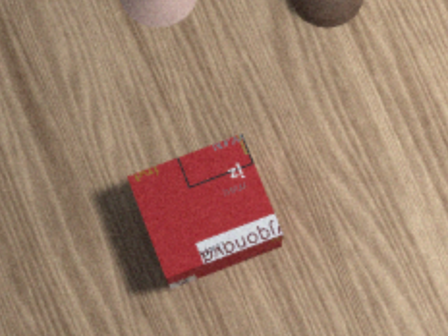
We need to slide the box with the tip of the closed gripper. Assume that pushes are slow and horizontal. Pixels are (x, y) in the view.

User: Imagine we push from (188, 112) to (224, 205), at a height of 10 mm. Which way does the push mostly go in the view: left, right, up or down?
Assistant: down

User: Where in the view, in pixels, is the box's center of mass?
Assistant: (206, 212)

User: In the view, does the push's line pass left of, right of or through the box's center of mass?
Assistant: Right of it

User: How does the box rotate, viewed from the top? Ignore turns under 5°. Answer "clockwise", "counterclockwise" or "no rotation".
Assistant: clockwise
